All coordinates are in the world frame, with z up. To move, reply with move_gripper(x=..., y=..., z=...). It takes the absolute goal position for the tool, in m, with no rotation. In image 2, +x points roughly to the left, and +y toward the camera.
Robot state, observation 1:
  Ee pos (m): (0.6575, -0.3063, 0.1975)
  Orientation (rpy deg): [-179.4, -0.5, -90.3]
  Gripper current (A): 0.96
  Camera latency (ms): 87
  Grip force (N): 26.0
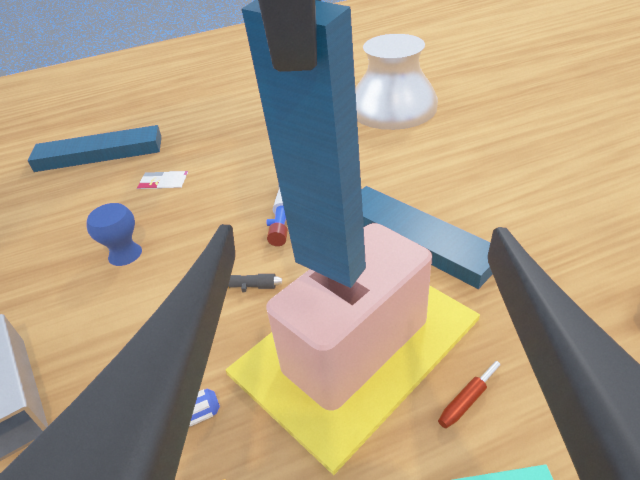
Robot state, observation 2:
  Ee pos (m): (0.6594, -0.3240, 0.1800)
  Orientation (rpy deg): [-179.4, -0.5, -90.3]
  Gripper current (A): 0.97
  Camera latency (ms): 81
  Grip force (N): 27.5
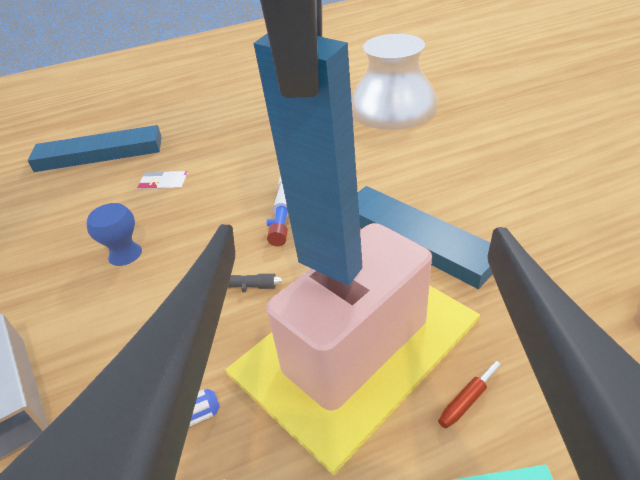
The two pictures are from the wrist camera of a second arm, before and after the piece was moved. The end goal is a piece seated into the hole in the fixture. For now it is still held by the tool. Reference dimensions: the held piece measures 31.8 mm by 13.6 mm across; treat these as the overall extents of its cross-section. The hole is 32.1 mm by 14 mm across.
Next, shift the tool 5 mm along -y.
move_gripper(x=0.6594, y=-0.3290, z=0.1800)
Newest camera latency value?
81 ms
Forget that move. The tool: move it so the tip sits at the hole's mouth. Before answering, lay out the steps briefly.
Now at (0.6594, -0.3240, 0.1800)
Move by (-0.0040, 0.0031, -0.0107)
x: 0.6594 - 0.0040 = 0.6554
y: -0.3240 + 0.0031 = -0.3209
z: 0.1800 - 0.0107 = 0.1693
=> move_gripper(x=0.6554, y=-0.3209, z=0.1693)
